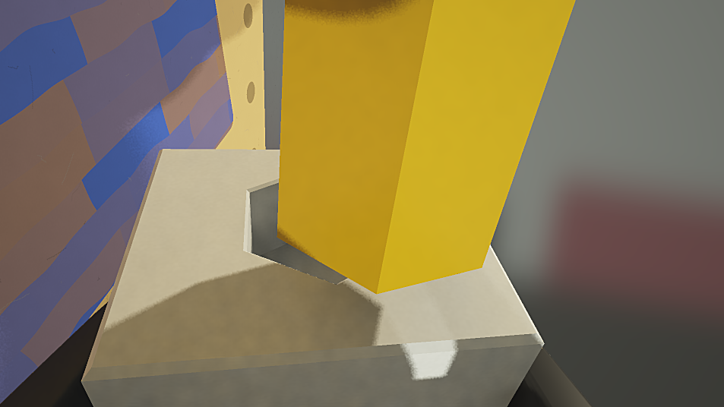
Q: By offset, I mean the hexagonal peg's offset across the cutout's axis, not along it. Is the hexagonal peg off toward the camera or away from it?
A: toward

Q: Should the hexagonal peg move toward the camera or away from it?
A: away

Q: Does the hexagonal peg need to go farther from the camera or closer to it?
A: Farther from the camera, by 13 mm.

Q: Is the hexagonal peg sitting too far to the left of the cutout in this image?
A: No

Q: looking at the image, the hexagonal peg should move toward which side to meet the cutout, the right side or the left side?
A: the left side

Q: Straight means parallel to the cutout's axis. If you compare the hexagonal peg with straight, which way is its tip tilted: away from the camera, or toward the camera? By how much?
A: Toward the camera, 5 degrees

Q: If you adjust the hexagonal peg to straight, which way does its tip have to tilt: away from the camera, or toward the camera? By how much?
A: Away from the camera, 5 degrees

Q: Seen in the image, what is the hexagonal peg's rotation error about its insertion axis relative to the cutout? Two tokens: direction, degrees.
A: clockwise 14

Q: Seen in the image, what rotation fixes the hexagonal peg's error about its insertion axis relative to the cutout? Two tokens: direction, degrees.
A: anticlockwise 14
